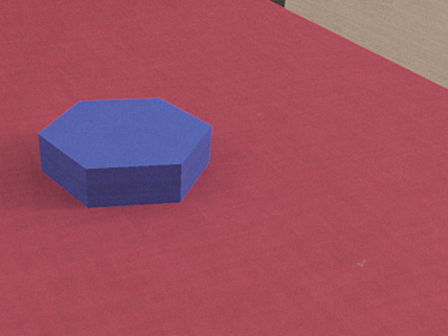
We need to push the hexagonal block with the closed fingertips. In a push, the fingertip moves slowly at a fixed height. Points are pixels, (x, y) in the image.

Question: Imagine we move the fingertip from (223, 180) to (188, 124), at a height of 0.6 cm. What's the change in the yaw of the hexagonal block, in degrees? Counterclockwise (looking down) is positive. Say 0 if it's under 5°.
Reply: 28
